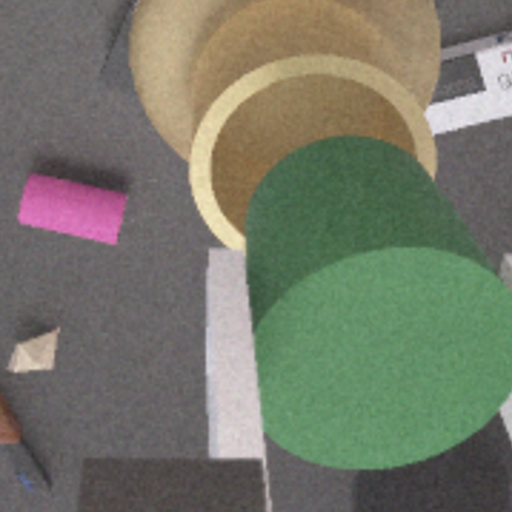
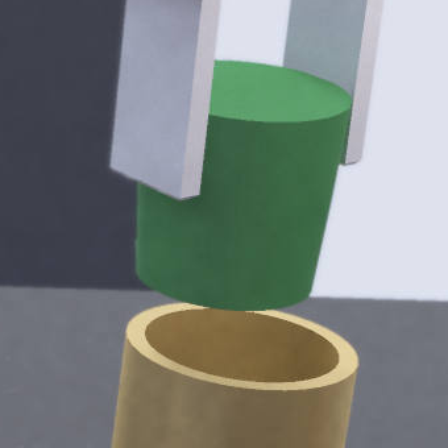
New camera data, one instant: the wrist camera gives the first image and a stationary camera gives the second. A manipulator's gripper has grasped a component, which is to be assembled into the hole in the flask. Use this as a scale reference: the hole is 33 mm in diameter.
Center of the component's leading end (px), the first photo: [344, 225]
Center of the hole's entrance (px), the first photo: [314, 171]
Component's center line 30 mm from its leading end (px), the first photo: [383, 355]
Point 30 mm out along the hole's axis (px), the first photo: [337, 280]
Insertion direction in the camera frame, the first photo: [0.04, -0.63, 0.77]
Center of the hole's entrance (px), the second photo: [241, 344]
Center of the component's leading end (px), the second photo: [224, 277]
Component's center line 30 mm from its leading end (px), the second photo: [244, 106]
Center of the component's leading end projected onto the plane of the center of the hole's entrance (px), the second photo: [215, 341]
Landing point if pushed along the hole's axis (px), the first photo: [334, 188]

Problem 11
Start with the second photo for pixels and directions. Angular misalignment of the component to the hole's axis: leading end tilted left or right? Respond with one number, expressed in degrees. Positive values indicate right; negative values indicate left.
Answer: 1

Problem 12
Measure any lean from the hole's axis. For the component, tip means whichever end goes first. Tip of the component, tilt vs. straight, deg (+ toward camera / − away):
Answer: -2°

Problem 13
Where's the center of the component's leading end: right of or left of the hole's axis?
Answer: Left

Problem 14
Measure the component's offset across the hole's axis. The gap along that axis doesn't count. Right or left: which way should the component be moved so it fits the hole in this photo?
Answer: right
